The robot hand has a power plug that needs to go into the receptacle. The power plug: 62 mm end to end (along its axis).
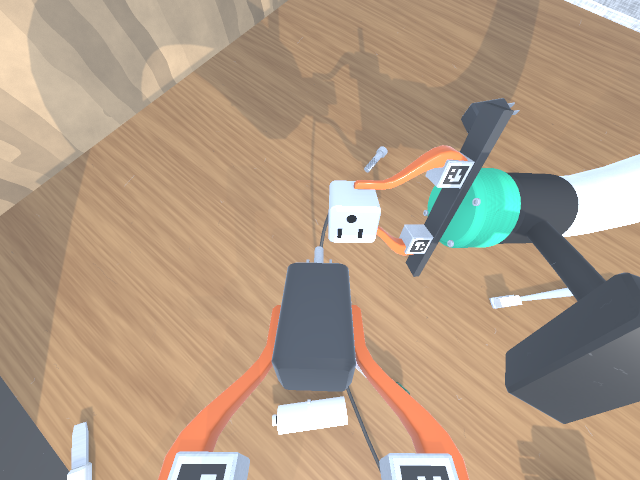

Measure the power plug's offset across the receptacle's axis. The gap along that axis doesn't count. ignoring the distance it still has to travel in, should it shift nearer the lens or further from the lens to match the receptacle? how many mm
nearer the lens, 3.7 mm
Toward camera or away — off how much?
3.7 mm away from the camera.
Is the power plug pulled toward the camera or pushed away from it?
pushed
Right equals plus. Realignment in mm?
18.6 mm
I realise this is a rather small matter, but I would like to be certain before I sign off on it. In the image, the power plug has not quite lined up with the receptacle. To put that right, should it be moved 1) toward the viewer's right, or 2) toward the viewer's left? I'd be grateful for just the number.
1
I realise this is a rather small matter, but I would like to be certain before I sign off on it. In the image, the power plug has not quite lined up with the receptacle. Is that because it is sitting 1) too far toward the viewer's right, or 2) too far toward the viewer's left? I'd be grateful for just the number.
2
